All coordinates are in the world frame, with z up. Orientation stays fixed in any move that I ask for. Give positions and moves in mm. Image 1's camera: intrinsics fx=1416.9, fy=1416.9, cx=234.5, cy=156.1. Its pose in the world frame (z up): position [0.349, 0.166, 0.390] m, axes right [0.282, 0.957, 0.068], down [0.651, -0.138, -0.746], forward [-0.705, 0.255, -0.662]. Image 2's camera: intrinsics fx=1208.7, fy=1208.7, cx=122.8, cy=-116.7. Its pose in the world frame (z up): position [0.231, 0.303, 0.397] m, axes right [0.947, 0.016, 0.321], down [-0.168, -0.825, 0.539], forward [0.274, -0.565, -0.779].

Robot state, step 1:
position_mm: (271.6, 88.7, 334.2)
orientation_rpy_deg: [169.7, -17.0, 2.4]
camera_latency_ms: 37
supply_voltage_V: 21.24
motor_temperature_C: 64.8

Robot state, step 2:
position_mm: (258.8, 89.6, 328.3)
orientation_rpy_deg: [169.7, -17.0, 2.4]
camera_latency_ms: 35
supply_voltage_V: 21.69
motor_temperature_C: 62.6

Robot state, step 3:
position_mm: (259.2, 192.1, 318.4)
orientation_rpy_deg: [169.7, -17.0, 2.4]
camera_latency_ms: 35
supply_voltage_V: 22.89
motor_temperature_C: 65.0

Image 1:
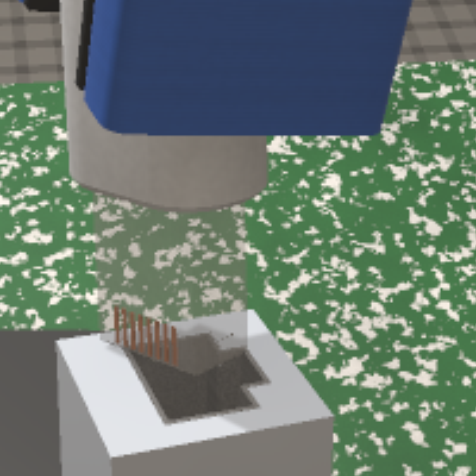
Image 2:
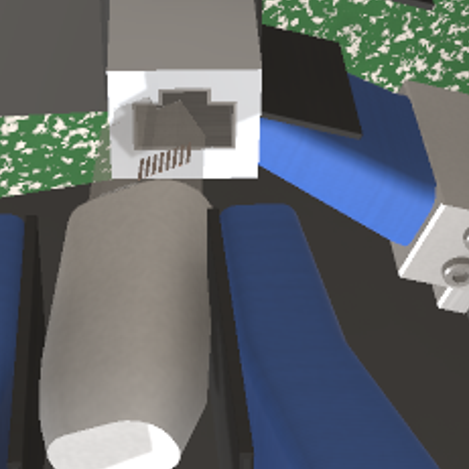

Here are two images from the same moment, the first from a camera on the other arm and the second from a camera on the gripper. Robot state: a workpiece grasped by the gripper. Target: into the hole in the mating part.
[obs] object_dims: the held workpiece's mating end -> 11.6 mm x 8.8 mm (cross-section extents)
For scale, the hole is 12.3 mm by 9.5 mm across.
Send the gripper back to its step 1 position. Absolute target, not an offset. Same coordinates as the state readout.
(271.6, 88.7, 334.2)
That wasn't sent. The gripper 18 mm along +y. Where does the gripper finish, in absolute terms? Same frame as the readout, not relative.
(259.2, 210.1, 318.4)
